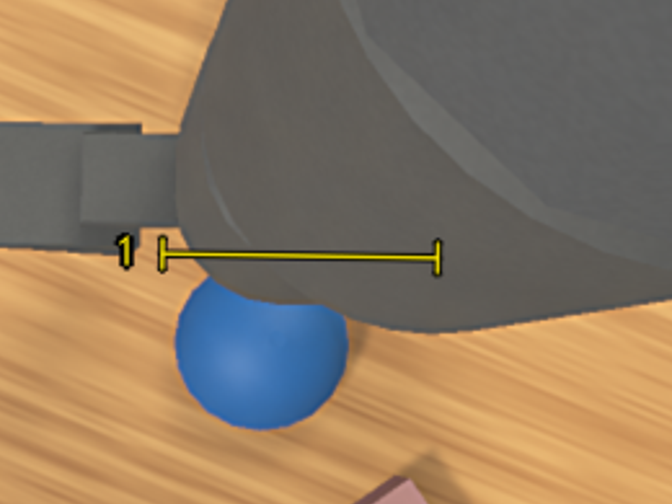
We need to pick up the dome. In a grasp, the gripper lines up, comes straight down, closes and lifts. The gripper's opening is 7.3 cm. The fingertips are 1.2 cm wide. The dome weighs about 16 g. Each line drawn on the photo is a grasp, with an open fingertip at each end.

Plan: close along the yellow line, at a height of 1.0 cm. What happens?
A finger catches its edge, and pushes it aside.
